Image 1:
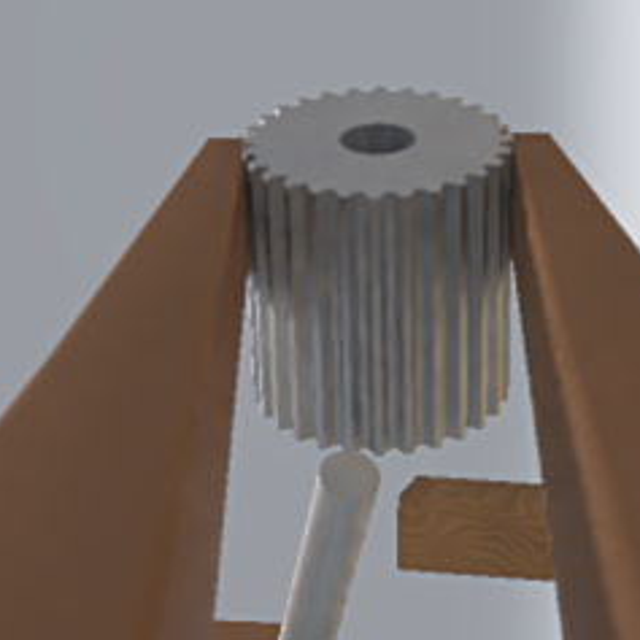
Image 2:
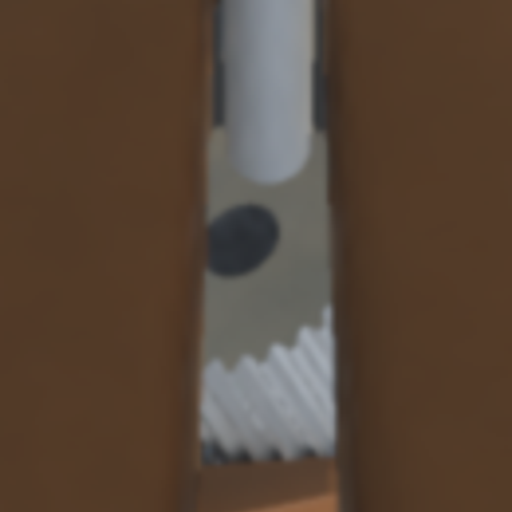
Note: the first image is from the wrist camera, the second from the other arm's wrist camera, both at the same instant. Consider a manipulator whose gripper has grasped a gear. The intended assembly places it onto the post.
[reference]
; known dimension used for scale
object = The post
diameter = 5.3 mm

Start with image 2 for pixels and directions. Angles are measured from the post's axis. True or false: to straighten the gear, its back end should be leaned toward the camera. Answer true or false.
false

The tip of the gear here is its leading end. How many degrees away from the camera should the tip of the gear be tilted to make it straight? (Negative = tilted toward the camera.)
-12°

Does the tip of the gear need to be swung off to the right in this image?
Yes.

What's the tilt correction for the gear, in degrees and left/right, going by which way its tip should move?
20° right

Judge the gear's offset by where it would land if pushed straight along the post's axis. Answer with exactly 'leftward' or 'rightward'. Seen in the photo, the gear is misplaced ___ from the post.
leftward

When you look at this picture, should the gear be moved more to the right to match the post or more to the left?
right
